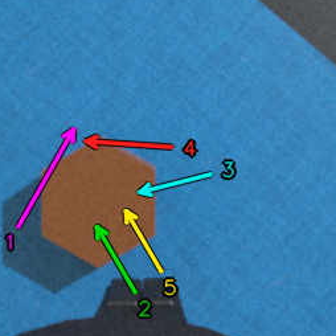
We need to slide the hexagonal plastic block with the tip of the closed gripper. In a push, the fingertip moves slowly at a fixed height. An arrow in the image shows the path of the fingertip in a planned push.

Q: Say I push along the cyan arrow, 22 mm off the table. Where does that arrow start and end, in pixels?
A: From (210, 174) to (139, 192)

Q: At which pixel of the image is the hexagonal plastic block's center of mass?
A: (101, 199)

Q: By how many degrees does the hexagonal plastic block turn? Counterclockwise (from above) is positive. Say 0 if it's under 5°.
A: 0
